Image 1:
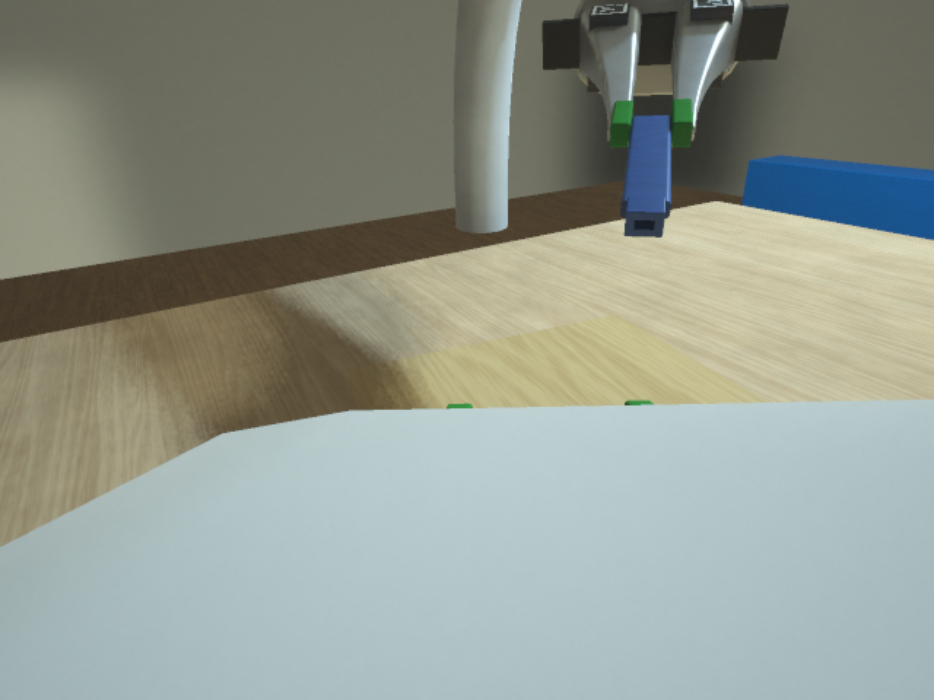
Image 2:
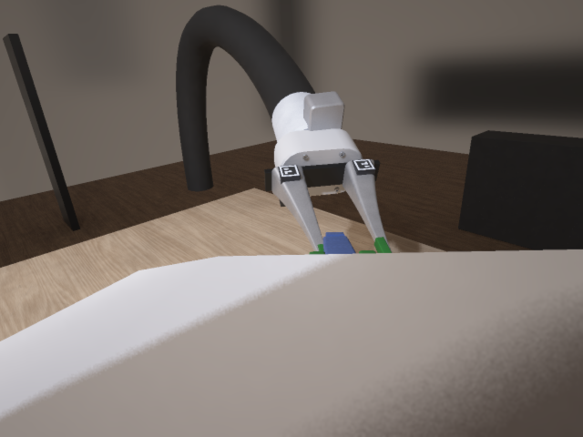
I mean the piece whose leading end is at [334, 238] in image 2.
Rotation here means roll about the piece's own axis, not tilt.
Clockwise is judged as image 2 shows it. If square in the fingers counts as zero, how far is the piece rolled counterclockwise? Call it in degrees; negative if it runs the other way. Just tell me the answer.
0
